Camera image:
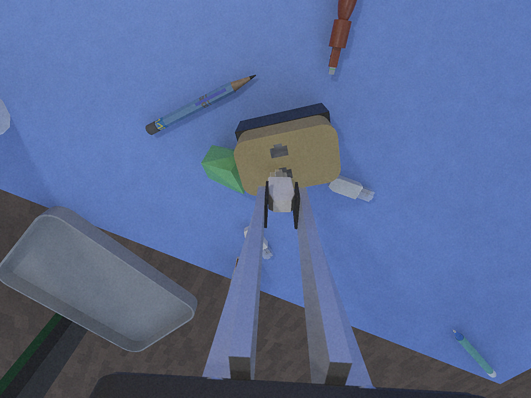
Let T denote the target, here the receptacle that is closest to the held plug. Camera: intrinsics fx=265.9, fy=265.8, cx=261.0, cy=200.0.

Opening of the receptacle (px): (283, 174)
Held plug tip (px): (278, 176)
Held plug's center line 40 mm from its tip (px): (281, 201)
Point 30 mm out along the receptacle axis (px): (285, 194)
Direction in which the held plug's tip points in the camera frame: [0.01, -0.45, 0.90]
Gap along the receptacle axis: 0.50 cm
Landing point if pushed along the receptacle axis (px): (278, 173)

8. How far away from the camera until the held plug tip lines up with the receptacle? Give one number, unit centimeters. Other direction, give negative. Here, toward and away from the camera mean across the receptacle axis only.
0.13

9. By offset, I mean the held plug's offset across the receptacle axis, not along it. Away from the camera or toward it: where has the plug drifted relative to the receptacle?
Toward it

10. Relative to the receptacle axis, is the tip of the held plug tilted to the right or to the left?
Left

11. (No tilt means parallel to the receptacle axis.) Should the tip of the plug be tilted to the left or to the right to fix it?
The tip should be tilted to the right.

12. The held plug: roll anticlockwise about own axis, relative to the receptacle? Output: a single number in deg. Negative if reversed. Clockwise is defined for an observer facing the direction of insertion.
-13

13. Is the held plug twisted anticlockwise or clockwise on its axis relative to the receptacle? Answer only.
Clockwise

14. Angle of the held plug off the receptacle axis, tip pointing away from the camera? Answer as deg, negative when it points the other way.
3

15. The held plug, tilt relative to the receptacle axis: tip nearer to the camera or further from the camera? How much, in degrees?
Further, 3°
